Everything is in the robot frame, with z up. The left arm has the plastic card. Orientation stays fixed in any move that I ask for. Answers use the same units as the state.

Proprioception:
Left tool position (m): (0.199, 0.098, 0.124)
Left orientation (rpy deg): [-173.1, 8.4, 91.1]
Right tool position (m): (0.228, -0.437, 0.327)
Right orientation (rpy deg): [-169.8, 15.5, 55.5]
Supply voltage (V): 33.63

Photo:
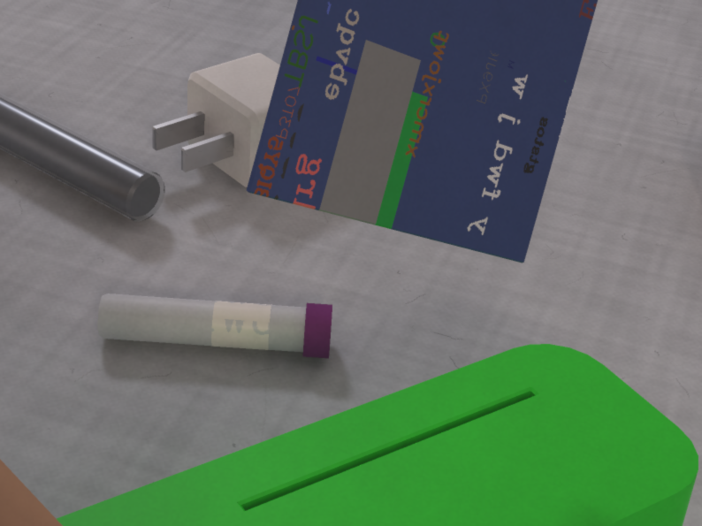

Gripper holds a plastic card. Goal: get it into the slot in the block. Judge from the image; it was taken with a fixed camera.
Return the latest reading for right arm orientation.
[-169.8, 15.5, 55.5]
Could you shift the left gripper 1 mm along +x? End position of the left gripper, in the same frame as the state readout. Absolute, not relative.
(0.200, 0.098, 0.124)
